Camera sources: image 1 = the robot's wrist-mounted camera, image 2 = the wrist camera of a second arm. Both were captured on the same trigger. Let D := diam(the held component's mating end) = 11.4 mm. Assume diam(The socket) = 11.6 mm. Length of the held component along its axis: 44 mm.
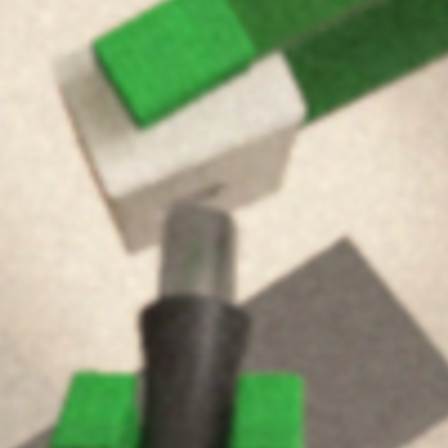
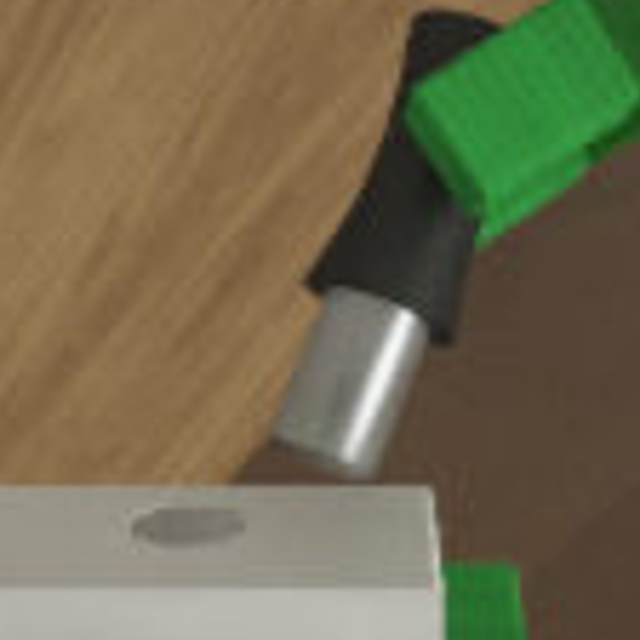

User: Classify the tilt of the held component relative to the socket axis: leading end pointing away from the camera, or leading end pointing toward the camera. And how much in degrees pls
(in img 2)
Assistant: 26 degrees toward
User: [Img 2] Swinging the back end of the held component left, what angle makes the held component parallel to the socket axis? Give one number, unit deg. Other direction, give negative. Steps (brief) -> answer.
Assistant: Leading end at (318, 459)
30 mm back along its center line: (431, 183)
If it were straight, that would be at (314, 149)
The difference has a component of 126.2 px right
At about 10.38 px/mm, that's 126.2 / 10.38 = 12.2 mm
Its back end leans asin(12.2 / 30) = 24° that way, so its leading end points left
Final answer: 24
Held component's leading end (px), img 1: (201, 226)
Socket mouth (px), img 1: (191, 201)
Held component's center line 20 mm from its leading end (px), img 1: (192, 348)
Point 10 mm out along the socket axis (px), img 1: (217, 260)
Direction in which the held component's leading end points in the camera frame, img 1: [0.02, -0.90, 0.43]
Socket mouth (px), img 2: (188, 522)
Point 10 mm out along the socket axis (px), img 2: (184, 427)
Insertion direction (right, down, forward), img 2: [0.00, 0.90, 0.43]
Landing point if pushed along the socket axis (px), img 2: (318, 518)
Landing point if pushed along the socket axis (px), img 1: (183, 186)
